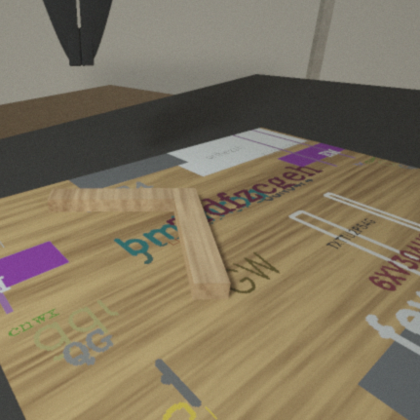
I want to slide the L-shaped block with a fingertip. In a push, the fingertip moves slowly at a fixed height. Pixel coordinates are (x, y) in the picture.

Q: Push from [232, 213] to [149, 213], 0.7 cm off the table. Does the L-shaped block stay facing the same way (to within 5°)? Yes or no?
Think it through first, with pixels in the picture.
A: In the picture, it goes mostly left.
The center of mass is at [153, 216].
The push's line passes through the center of mass.
Pushing left, through the center of mass, slides it with almost no turn.
Answer: Yes
